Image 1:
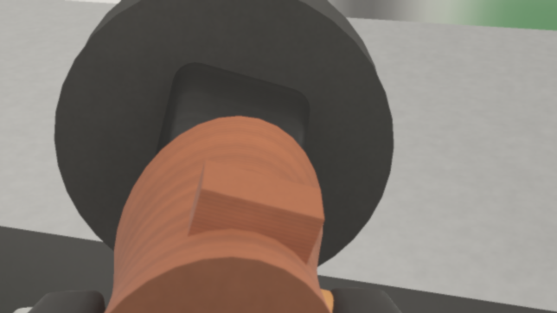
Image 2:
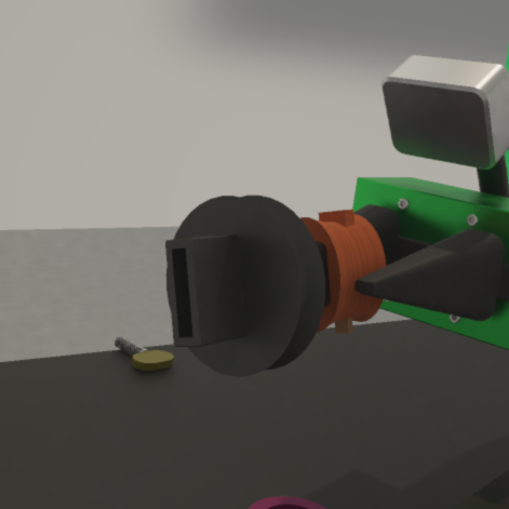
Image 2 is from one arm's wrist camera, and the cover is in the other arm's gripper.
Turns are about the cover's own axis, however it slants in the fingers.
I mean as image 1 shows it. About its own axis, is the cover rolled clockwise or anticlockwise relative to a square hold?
clockwise
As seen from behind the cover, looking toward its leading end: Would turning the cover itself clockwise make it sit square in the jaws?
no
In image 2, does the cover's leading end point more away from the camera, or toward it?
toward
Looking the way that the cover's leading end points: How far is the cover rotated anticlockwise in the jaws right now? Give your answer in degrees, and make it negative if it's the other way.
-17
